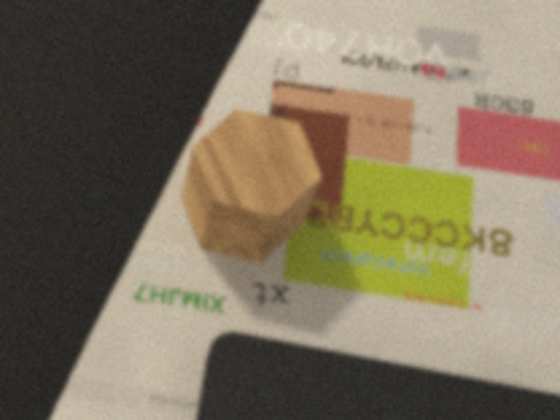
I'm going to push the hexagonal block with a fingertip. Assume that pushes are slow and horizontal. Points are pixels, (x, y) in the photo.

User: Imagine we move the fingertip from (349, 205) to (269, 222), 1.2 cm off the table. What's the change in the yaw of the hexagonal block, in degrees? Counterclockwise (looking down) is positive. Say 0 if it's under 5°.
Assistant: -27
